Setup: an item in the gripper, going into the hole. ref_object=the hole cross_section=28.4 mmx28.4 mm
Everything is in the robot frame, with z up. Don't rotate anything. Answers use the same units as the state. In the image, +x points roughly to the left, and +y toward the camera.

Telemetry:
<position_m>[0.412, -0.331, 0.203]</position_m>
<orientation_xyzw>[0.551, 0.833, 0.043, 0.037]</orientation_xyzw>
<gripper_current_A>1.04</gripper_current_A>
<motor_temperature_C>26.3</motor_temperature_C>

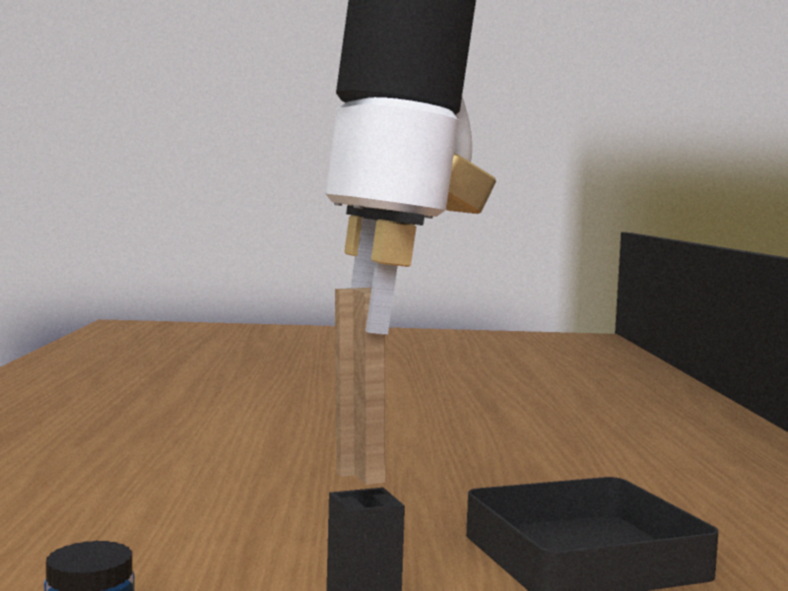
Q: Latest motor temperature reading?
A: 26.3 C

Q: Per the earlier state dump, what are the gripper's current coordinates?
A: [0.412, -0.331, 0.203]
